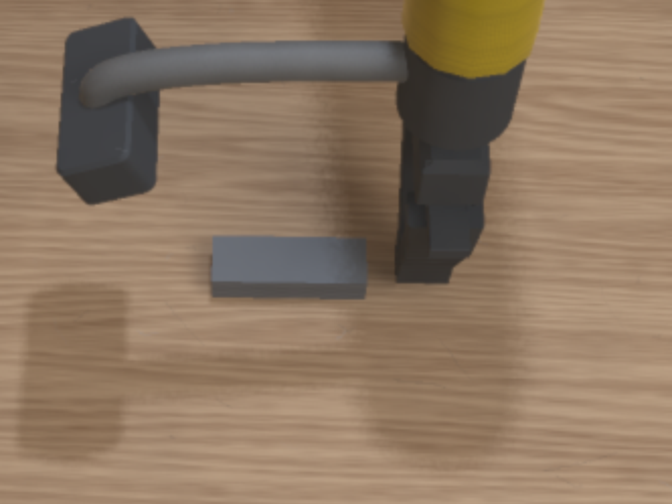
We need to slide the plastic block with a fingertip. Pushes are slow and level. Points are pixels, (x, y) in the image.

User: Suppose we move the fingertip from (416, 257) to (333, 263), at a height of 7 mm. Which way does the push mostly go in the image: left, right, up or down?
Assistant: left

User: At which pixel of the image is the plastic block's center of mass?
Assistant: (289, 267)

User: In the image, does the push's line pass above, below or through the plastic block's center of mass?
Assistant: Through it

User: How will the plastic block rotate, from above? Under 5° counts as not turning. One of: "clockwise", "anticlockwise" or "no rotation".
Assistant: no rotation
